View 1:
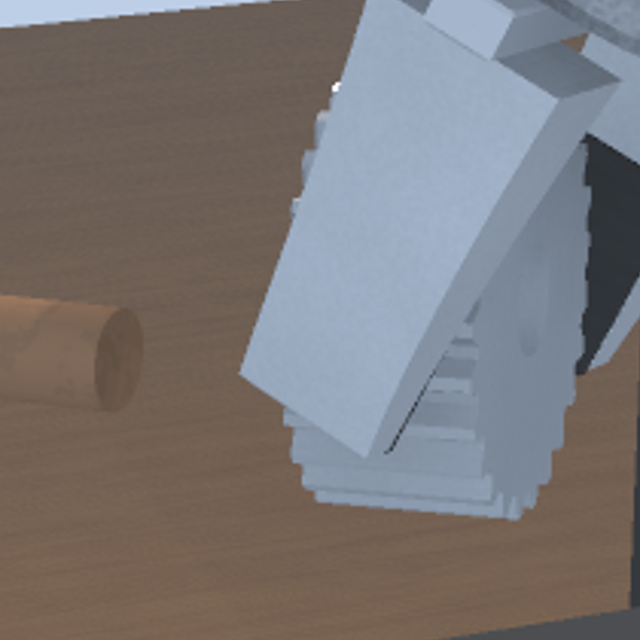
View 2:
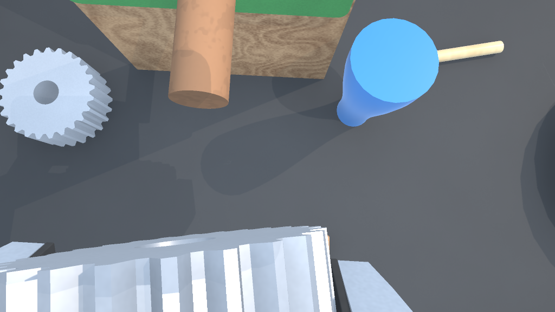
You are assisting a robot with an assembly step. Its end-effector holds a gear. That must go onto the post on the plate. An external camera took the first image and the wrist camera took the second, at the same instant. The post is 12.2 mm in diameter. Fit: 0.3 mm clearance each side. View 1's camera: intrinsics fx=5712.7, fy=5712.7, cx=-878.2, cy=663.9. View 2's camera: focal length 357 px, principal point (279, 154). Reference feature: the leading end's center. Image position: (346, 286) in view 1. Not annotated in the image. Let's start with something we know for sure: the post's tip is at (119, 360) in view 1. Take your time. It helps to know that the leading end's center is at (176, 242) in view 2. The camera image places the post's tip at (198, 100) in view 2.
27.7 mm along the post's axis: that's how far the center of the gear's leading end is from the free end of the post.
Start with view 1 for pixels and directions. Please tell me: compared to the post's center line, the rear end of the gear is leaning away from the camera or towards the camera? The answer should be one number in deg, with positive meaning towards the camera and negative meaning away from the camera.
-8
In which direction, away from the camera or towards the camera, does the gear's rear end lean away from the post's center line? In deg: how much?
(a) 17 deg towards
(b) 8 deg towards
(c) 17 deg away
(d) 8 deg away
d
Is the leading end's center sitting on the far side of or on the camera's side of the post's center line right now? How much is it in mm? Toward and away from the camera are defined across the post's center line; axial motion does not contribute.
1.6 mm to the camera's side
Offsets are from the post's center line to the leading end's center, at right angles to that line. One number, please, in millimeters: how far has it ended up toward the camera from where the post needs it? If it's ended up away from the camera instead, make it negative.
+1.6 mm
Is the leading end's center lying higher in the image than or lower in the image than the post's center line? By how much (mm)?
11.1 mm higher
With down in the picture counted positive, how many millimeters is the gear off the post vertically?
-11.1 mm
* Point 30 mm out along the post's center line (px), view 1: (358, 387)
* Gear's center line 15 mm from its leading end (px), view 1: (477, 295)
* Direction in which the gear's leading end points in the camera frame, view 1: [-0.88, -0.10, 0.47]
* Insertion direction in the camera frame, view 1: [-0.80, -0.13, 0.59]
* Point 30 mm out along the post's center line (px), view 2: (186, 249)
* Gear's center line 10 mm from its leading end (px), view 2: (179, 306)
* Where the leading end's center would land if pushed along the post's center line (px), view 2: (190, 81)
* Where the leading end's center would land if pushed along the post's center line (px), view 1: (124, 263)
